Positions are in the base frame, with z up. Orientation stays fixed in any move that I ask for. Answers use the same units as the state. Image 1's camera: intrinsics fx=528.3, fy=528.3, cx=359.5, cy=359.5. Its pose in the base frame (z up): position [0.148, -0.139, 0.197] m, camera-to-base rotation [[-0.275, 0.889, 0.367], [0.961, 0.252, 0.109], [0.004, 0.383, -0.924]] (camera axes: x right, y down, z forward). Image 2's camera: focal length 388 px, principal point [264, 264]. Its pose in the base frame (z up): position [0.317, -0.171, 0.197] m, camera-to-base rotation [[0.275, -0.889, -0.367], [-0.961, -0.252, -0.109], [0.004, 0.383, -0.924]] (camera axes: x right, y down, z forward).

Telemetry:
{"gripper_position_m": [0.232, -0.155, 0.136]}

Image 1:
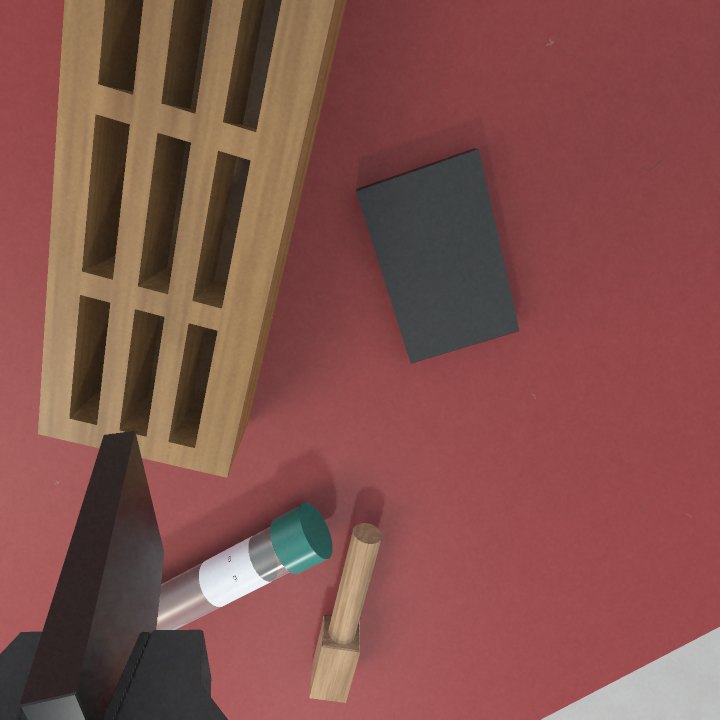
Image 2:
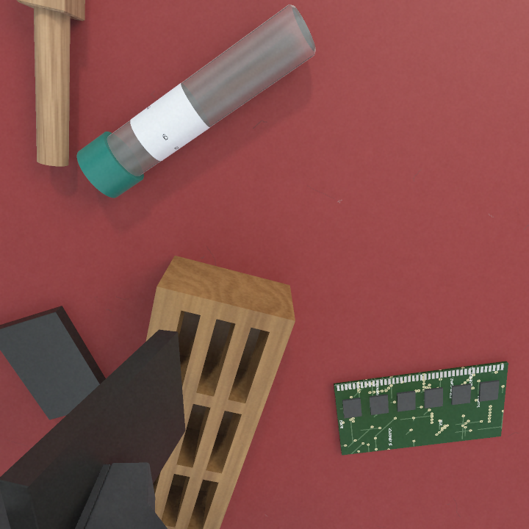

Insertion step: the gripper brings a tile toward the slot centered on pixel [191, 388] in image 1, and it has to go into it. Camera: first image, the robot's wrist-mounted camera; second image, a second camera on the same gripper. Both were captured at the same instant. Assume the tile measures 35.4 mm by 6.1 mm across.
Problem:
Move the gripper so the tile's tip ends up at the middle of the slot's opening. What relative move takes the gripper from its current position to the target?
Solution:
[-0.012, 0.001, -0.032]
